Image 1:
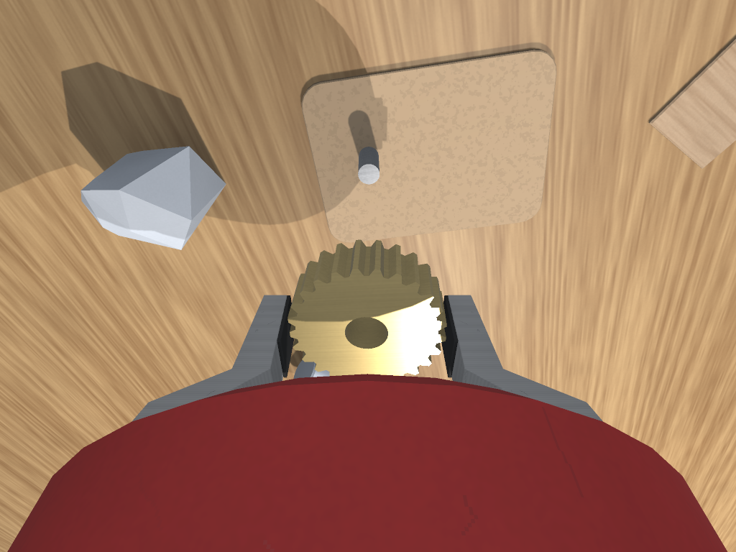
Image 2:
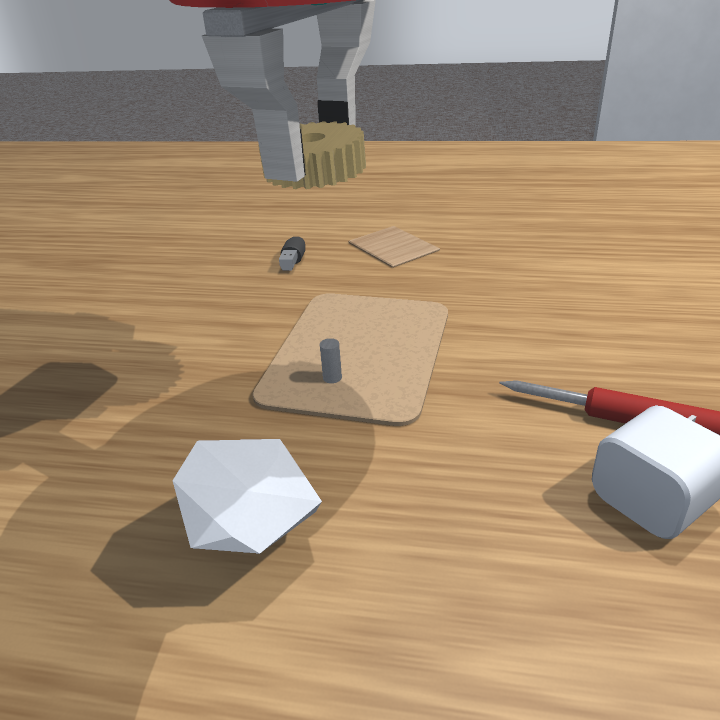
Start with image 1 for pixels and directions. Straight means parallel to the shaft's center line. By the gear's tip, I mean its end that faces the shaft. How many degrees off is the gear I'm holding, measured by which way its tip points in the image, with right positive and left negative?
2°

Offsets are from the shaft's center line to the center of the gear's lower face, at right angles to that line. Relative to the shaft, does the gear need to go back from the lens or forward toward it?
Forward toward the lens, 1 mm.

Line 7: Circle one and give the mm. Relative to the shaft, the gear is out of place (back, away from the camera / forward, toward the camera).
Back, away from the camera, 1 mm
